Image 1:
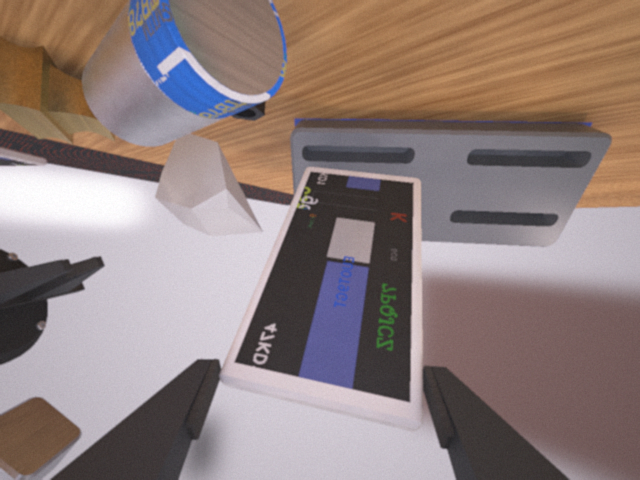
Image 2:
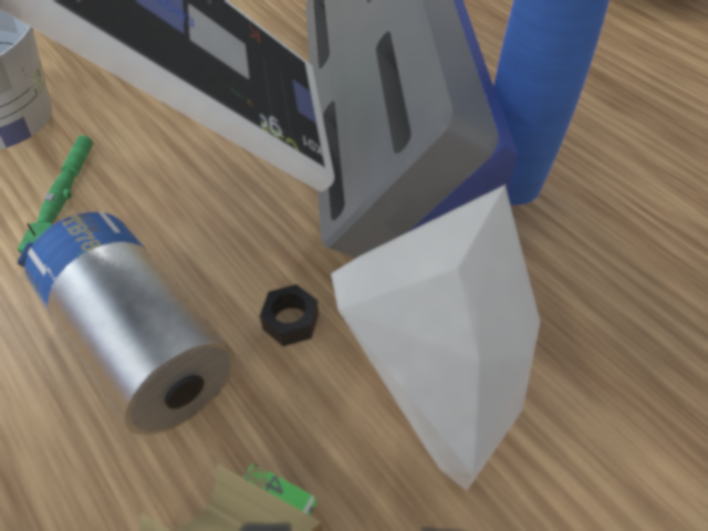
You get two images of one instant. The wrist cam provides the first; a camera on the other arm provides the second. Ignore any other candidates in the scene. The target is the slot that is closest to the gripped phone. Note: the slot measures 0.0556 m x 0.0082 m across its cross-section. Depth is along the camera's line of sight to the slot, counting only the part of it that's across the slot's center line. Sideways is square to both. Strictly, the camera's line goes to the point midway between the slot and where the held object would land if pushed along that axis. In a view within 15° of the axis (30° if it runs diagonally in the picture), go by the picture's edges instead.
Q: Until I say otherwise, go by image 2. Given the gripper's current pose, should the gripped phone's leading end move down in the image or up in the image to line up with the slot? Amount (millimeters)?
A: down, 7.1 mm
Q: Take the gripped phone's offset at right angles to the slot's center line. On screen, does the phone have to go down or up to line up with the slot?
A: Down
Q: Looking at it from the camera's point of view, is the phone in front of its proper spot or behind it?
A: front
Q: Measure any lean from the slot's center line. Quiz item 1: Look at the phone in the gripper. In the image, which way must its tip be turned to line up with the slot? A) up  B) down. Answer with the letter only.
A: A
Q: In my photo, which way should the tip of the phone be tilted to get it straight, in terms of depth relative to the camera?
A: Toward the camera
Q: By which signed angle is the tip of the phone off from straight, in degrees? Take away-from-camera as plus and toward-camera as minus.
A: +14°
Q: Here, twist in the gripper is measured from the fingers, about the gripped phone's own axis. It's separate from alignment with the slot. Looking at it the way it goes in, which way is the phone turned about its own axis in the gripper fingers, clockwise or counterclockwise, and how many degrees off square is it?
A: 2° counterclockwise
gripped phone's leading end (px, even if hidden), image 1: (361, 176)
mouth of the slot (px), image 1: (357, 154)
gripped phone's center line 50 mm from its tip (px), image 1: (344, 257)
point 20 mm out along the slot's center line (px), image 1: (358, 169)
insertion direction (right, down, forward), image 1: [0.09, -0.57, 0.81]
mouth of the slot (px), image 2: (332, 156)
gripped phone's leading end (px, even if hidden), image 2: (317, 125)
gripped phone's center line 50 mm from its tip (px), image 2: (191, 40)
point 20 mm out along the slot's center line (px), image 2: (281, 133)
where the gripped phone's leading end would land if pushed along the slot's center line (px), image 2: (344, 138)
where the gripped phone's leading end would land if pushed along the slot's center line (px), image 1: (360, 168)
